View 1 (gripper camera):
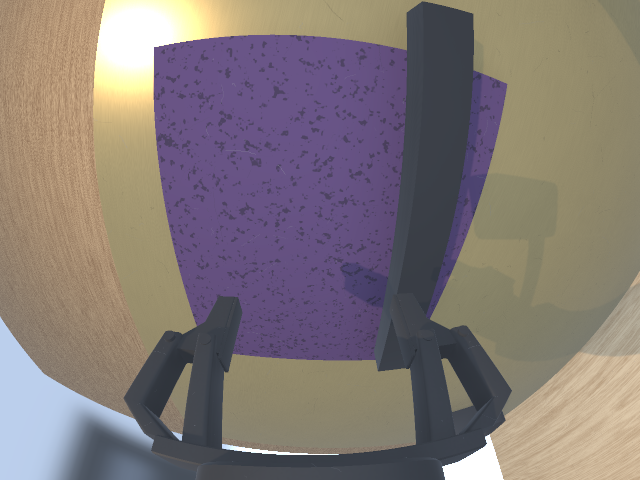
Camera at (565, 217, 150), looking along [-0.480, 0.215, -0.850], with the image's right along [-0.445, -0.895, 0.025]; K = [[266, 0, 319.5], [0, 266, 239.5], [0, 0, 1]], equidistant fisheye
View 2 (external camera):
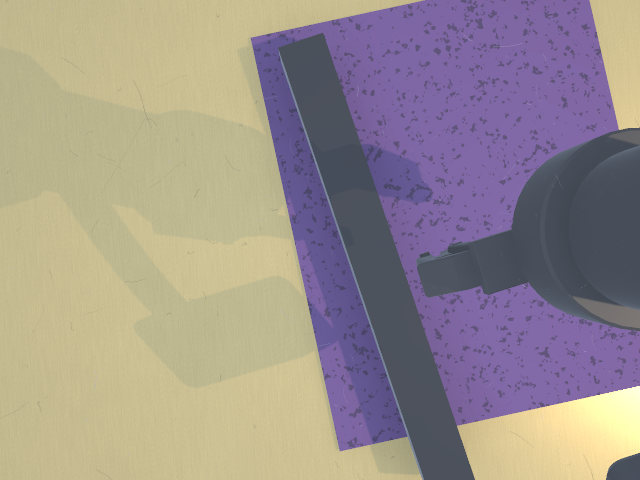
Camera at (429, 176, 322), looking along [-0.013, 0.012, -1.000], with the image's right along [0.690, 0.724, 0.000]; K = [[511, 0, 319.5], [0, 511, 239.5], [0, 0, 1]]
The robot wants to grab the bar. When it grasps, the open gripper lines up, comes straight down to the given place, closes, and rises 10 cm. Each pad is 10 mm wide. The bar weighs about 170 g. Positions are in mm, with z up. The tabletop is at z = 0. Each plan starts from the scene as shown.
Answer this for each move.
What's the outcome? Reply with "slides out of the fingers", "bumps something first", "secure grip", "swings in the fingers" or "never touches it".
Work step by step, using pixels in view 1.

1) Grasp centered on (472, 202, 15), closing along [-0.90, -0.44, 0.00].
Open fingertips: (367, 198) and (434, 254)
Their height above the table: 15 mm
Way in: a finger hits the bar at (435, 267).
Answer: bumps something first

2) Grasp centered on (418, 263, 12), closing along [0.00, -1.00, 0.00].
Open fingertips: (309, 325) and (386, 298)
Their height above the table: 12 mm
Way in: a finger hits the bar at (392, 313).
Answer: bumps something first
